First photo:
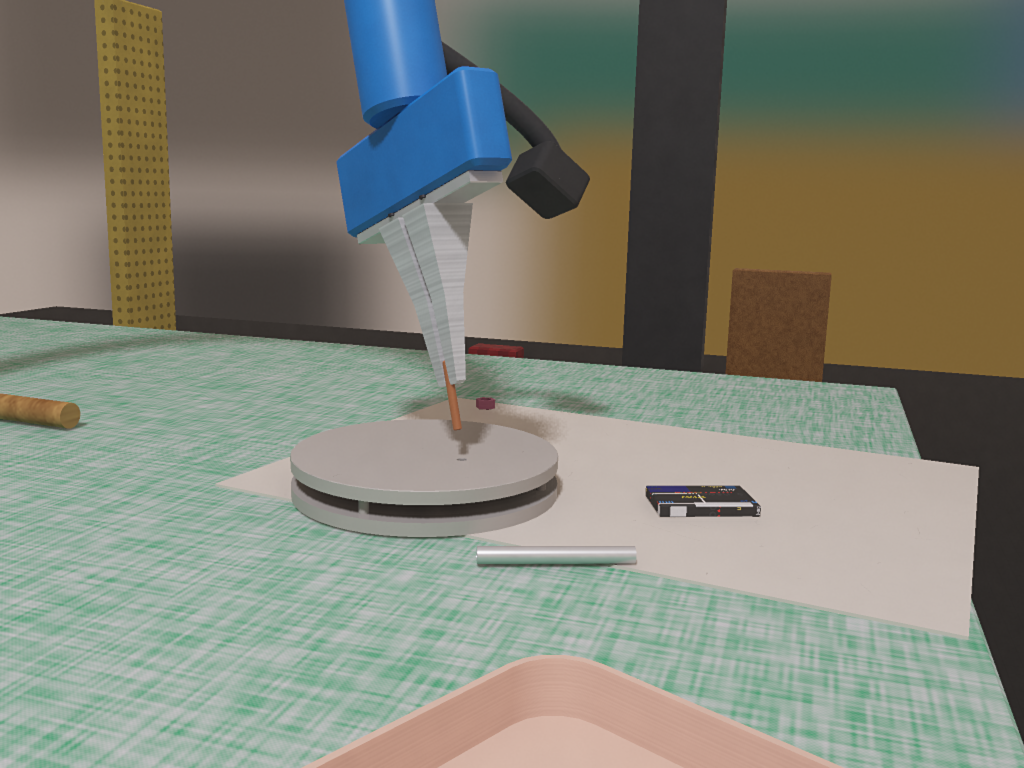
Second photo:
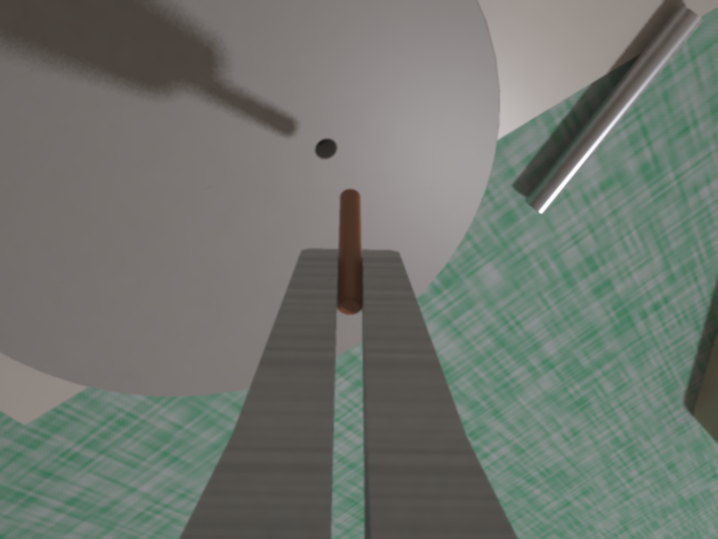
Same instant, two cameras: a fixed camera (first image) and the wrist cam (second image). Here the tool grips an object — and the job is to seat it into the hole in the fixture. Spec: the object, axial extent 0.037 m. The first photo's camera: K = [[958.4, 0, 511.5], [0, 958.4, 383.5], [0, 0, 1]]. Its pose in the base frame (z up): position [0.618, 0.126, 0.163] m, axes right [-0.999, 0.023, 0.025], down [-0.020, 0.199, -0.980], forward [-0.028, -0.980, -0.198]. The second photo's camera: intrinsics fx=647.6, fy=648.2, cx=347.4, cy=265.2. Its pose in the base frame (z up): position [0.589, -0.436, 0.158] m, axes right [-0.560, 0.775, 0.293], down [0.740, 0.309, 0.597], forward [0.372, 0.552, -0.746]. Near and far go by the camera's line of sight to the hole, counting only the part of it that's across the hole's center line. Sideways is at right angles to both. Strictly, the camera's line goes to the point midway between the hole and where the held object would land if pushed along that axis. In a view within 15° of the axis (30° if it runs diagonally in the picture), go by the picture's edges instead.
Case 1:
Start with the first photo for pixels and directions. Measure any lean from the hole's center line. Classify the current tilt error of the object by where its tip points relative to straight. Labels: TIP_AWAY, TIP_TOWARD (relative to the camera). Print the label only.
TIP_TOWARD

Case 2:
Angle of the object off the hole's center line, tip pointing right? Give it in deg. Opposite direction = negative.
10

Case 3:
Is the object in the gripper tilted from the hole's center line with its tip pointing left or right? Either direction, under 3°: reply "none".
right

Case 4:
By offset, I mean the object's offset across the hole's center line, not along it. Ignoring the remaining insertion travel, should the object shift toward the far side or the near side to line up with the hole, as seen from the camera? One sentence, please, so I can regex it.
It should shift toward the far side.

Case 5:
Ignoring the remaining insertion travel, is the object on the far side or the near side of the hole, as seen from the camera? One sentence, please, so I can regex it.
It is on the near side.

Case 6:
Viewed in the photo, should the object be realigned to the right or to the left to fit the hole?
Right

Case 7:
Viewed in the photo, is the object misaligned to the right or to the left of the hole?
Left
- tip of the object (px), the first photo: [457, 430]
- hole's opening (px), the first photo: [461, 459]
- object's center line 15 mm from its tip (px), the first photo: [453, 401]
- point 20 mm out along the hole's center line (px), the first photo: [462, 422]
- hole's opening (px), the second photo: [325, 149]
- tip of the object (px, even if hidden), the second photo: [350, 196]
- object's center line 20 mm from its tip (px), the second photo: [349, 250]
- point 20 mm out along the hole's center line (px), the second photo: [350, 191]
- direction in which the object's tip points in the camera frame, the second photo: [0.01, -0.63, 0.78]
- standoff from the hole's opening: 16.6 mm
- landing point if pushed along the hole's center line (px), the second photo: [330, 161]
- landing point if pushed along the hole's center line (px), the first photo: [457, 460]
